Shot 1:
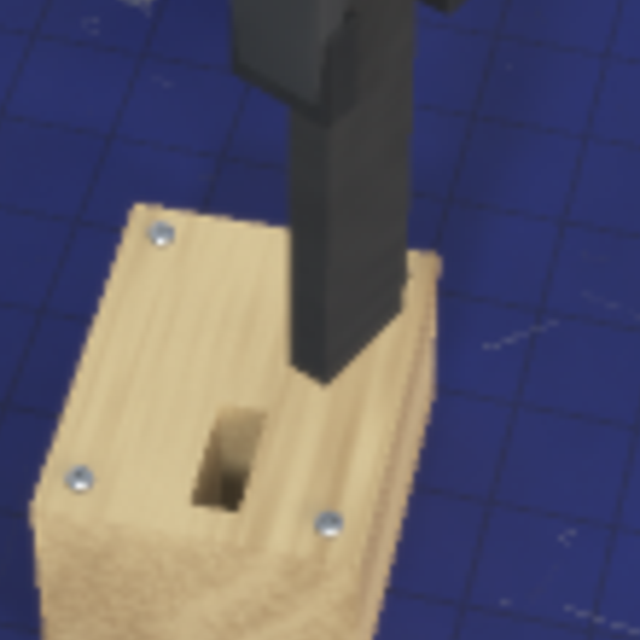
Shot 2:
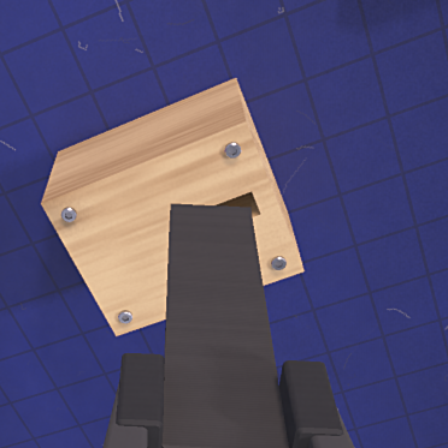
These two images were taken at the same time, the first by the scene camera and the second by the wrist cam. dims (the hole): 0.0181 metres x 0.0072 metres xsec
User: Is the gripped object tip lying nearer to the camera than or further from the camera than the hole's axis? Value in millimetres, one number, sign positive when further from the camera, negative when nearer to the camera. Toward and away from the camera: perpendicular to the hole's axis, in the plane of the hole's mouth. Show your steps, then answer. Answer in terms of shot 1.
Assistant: Shot 1: tip at (347, 341), hole at (229, 457)
Shot 2: tip at (209, 216), hole at (223, 215)
Let g be the gap along the axis, d the offset away from shot 1's camera, and s the offset to the right in shot 1
s ≈ 16.2 mm
In shot 1 it looks 14.8 mm out along the axis: 0.59 g + 0.8 d - 0.02 s = 14.8
In shot 2 it looks -3.1 mm across the axis (right is positive): -0.89 d - 0.46 s = -3.1
Solving: g = 32.3 mm, d = -4.9 mm
So: -4.9
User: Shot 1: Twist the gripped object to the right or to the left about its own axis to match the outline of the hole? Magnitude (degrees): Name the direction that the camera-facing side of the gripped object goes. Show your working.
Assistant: Across its tip, its midline runs from (333, 332) to (360, 349)
Matched to the hole, that would run from (330, 338) to (364, 344)
So it's rolled about 26° to the left
So: right, 26°
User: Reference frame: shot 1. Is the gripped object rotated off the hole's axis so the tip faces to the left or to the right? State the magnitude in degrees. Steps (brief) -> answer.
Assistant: Tip at (347, 341)
30 mm back along its center line: (350, 190)
If it were straight, that would be at (349, 193)
The difference has a component of 0.5 px to the right
At about 7.9 px/mm, that's 0.5 / 7.9 = 0.1 mm
Its rear end leans asin(0.1 / 30) = 0° that way
So: 0°
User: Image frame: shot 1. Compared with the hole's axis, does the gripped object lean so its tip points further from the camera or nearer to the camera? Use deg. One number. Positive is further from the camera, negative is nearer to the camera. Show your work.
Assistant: If it were straight, the gripped object would be seen about 38° from end-on
It's seen about 39° from end-on
Its rear end leans 39 - 38 = 1° further from the camera, so its tip points nearer to the camera
So: -1
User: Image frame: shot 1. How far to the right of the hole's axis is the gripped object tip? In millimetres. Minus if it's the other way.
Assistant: 16.2
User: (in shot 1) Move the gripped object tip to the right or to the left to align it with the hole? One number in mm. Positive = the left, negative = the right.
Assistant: 16.2
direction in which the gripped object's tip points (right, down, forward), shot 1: [-0.04, 0.70, 0.72]
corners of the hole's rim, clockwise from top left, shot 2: (186, 215), (251, 191), (261, 214), (196, 237)
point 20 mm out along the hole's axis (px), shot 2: (228, 252)
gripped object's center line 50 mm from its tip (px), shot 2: (217, 360)
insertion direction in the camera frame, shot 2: [0.03, -0.54, 0.84]
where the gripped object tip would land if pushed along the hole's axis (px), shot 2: (204, 158)
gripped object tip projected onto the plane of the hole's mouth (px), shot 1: (344, 484)
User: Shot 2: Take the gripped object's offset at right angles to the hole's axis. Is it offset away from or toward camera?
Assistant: Toward
